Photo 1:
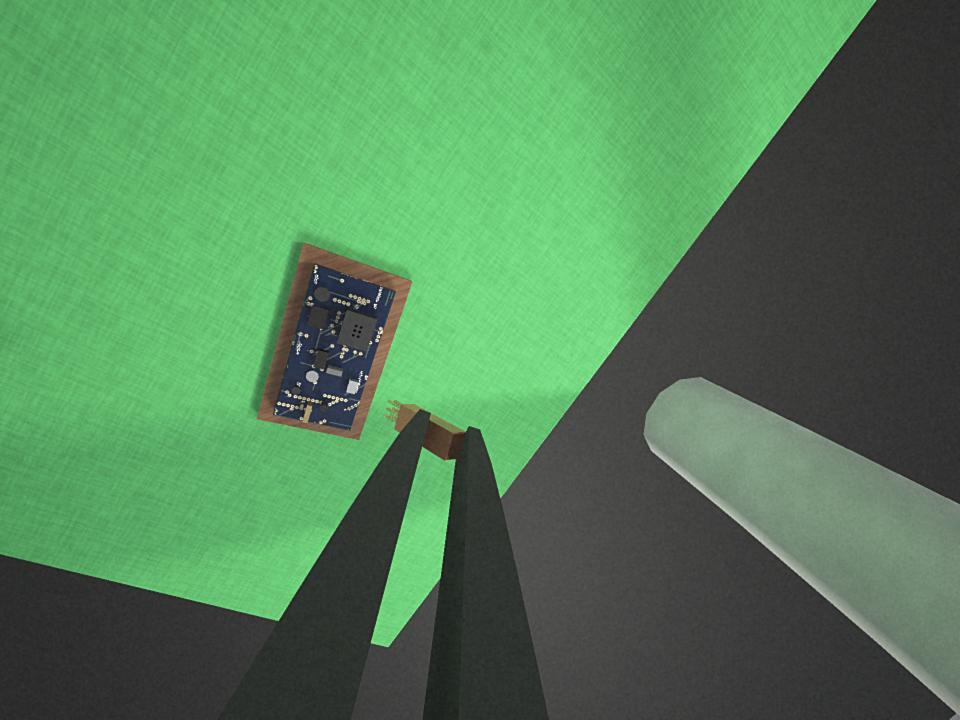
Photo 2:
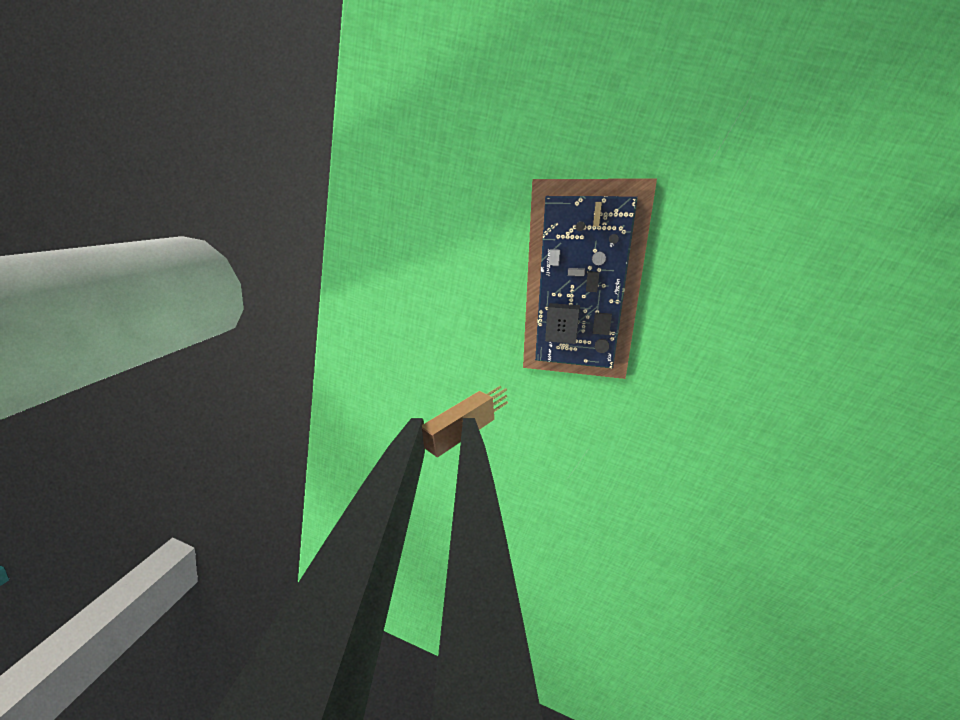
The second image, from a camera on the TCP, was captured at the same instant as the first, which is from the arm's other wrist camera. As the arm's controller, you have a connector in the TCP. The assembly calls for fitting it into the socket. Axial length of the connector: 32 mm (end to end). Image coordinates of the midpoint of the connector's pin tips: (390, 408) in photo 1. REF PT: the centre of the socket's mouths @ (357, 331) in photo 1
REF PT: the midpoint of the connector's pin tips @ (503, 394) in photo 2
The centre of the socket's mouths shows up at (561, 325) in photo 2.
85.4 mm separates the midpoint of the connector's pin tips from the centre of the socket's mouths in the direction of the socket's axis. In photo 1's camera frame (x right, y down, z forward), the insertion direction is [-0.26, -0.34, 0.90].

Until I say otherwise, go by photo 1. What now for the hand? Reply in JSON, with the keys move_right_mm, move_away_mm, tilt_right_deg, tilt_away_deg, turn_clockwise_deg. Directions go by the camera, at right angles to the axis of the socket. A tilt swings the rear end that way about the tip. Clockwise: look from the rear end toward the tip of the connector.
{"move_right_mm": -10.3, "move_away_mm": -4.7, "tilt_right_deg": -32, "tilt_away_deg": -3, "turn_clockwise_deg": 1}
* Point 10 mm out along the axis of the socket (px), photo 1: (357, 336)
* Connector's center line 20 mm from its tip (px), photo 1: (429, 430)
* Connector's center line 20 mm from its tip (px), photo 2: (459, 422)
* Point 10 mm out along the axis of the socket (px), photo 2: (559, 331)
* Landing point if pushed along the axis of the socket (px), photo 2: (539, 322)
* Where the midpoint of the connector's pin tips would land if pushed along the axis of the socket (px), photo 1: (378, 338)

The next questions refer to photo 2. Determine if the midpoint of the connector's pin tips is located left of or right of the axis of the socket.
Left
